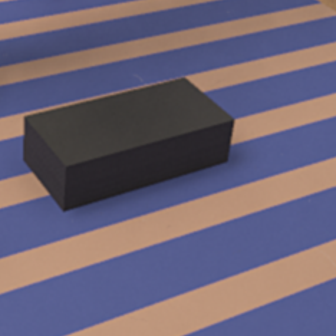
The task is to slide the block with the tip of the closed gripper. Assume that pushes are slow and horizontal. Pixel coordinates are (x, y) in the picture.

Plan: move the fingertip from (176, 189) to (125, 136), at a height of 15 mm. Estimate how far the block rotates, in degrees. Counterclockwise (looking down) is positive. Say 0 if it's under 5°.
0
